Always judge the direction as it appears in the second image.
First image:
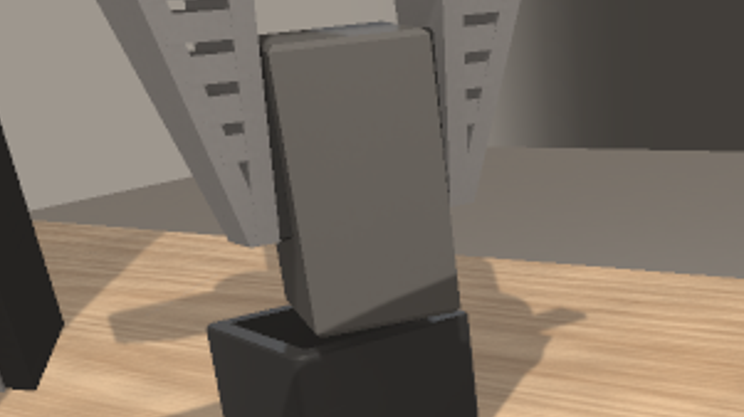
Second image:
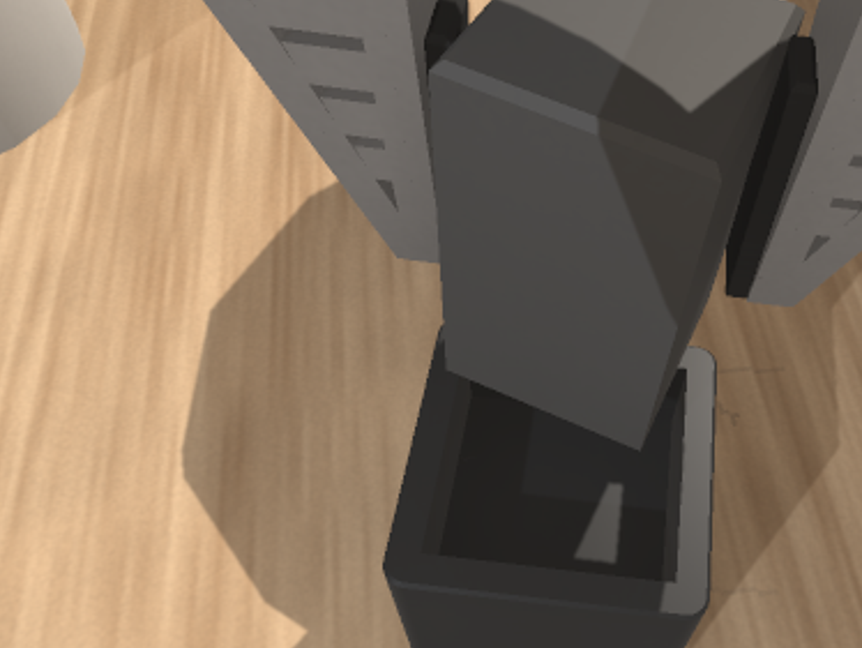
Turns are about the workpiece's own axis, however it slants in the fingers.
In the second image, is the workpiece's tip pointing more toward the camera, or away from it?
away
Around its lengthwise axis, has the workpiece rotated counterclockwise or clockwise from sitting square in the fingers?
clockwise
